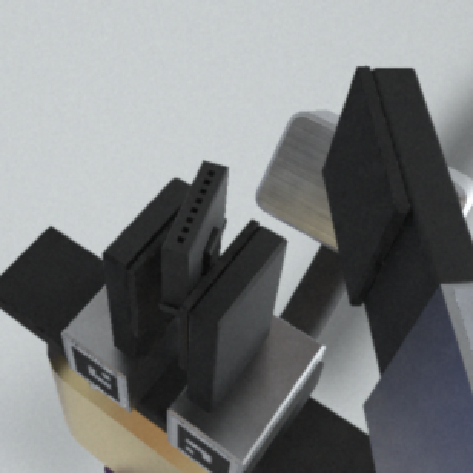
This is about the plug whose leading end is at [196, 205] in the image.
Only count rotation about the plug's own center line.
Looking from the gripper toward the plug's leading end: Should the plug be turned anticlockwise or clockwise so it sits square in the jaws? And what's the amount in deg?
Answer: Anticlockwise, 15°
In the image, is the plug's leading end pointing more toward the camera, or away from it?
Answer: Toward
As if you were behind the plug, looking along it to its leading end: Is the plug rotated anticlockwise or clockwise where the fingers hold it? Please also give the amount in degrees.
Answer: Clockwise, 15°
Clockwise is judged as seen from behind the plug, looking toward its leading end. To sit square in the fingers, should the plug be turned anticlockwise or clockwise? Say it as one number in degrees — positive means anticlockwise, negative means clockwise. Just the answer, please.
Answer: 15
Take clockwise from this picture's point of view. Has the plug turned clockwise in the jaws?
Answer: No
